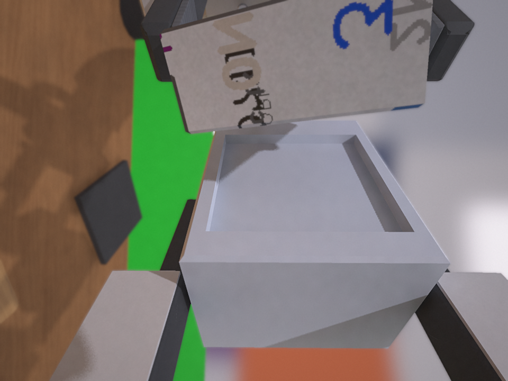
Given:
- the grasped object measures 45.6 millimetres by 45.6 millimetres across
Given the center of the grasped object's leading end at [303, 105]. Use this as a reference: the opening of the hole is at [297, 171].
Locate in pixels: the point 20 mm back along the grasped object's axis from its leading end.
[295, 18]
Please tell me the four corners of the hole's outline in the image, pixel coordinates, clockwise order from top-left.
[225, 134], [355, 134], [414, 232], [205, 231]
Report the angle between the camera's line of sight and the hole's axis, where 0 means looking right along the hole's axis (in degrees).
56 degrees
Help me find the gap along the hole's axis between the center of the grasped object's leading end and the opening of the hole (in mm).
19.1 mm
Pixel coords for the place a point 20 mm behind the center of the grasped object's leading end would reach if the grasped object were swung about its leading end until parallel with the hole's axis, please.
[313, 16]
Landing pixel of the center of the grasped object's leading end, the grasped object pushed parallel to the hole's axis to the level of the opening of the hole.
[296, 166]
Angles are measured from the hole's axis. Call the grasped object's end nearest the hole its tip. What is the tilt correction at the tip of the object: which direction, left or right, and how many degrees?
Left, 12°
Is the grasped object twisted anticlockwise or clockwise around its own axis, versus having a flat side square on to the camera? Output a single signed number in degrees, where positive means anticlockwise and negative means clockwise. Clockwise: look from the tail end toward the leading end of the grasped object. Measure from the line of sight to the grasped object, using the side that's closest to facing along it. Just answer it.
-8
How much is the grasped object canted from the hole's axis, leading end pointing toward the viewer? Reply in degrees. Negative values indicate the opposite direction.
14
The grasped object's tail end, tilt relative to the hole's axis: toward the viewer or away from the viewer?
away
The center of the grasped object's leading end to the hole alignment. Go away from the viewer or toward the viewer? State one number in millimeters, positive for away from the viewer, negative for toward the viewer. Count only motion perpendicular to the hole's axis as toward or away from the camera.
-2.9
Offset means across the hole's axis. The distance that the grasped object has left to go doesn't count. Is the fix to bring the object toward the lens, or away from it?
Toward the lens, 2.9 mm.
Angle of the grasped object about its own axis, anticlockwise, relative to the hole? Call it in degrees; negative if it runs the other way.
-15
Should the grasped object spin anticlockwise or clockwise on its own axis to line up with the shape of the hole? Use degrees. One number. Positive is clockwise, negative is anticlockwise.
-15
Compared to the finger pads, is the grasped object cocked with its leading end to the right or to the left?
right
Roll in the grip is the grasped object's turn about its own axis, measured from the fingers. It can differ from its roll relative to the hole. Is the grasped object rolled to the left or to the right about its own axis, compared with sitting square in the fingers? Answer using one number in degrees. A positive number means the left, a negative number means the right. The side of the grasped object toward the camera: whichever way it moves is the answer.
16
